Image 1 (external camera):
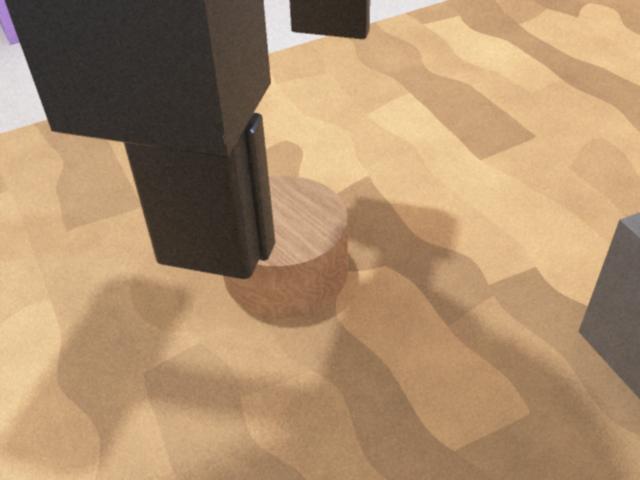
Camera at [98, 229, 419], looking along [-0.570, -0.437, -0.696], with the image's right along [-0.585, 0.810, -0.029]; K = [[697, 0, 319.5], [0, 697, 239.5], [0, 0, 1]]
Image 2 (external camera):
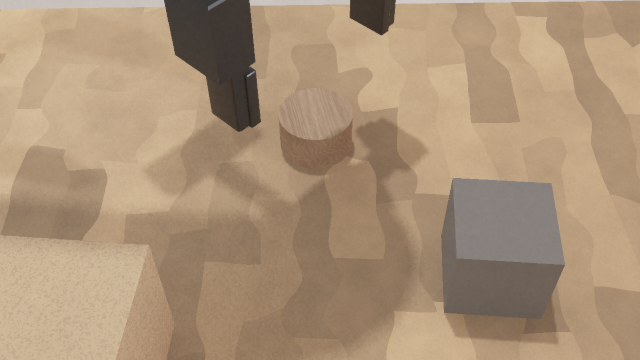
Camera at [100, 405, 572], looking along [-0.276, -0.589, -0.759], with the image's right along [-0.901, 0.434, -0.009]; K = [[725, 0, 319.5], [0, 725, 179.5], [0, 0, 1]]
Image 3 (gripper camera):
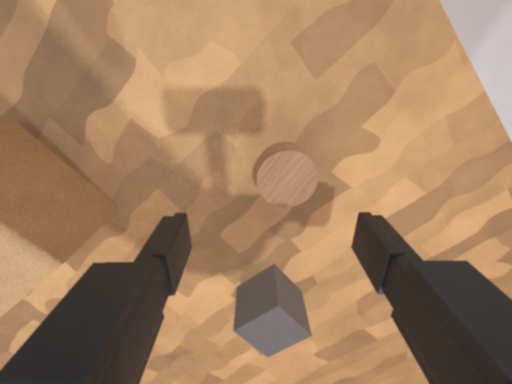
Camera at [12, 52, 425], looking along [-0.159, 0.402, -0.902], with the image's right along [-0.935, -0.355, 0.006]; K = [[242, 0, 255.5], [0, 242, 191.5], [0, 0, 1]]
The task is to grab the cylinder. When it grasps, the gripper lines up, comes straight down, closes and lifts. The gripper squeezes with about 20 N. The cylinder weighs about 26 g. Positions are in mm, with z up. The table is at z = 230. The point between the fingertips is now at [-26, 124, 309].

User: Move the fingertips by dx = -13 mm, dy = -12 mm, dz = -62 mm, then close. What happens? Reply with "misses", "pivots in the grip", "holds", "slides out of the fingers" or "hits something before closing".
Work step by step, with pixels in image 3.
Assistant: Open fingertips: [228, 179] and [347, 178]
Their height above the table: 17 mm
Way in: clear.
The fingers overlap it by 10 mm from their tips.
Width at the pads: 45 mm
Once gripped, the pads press on it head-on.
Weight: about 26 g
Center of mass: [285, 174], 3 mm horizontally from the middle of where it's gripped
The pads can hold that.
Answer: holds

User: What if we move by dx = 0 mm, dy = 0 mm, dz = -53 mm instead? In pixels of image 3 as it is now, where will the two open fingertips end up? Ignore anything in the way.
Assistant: [206, 191] and [328, 191]

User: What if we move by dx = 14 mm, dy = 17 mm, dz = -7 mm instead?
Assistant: [163, 239] and [316, 238]

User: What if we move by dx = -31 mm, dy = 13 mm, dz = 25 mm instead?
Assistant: [230, 294] and [410, 293]

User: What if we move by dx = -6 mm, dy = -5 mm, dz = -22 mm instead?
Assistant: [209, 208] and [354, 208]
